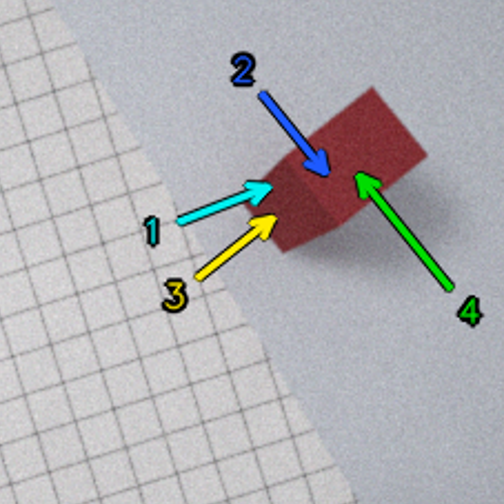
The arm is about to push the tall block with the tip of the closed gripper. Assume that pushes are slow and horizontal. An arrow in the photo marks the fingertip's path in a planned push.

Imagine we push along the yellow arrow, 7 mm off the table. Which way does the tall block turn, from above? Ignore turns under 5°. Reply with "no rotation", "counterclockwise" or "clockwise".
no rotation
